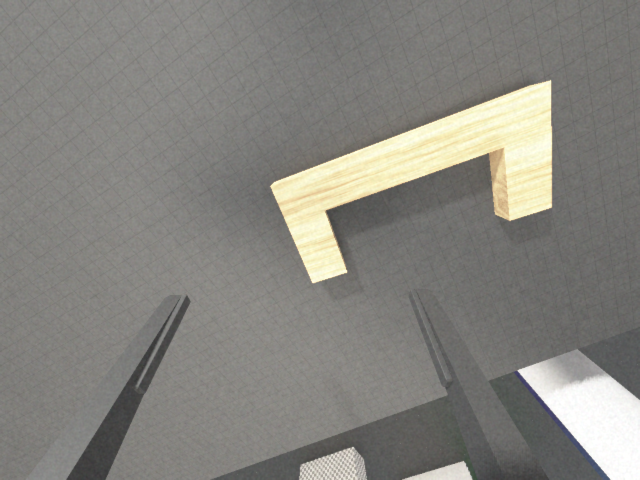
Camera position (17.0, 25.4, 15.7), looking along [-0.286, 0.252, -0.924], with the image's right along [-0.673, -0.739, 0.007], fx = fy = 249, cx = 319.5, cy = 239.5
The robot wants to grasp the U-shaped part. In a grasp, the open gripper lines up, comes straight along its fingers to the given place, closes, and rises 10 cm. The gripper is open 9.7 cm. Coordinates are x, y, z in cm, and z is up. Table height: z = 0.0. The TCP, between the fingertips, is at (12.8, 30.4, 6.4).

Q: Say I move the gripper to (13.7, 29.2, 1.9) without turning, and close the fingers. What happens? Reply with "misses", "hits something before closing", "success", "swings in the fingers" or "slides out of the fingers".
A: misses

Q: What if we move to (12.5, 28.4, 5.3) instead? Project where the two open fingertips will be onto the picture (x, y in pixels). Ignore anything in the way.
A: (233, 262) and (440, 257)

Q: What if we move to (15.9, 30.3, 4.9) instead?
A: (150, 235) and (361, 230)

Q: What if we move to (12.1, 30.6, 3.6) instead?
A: (223, 276) and (396, 272)
